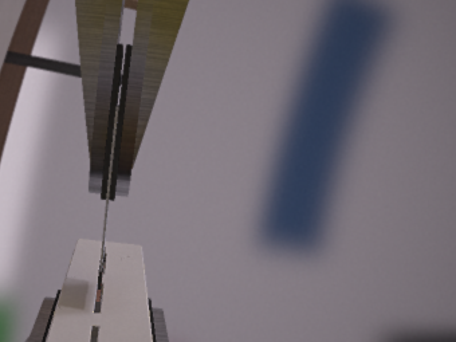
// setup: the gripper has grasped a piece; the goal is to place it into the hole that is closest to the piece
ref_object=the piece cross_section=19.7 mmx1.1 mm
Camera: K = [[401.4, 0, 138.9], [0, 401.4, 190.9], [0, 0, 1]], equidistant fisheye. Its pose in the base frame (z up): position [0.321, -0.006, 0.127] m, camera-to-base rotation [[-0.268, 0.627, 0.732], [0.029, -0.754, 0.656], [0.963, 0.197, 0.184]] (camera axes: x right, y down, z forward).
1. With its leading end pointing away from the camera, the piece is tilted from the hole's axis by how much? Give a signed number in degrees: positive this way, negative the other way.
0
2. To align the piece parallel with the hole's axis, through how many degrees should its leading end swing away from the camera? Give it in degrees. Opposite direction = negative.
0
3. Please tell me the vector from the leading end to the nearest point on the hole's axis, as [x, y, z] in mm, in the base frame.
[0.0, 0.0, 0.0]
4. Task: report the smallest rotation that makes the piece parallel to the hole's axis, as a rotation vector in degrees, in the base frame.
[0, 0, 0]
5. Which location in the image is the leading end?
[99, 286]
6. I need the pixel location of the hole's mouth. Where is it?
[98, 296]
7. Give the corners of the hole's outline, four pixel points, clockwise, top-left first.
[97, 282], [103, 282], [100, 312], [93, 312]
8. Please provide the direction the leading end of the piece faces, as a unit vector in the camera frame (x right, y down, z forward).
[-0.12, 0.97, 0.23]
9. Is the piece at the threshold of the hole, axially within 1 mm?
No
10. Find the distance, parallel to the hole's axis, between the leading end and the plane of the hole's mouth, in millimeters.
3.7 mm
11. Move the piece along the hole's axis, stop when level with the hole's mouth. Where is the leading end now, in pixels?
[98, 296]
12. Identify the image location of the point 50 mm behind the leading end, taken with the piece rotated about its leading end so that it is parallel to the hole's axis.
[115, 128]
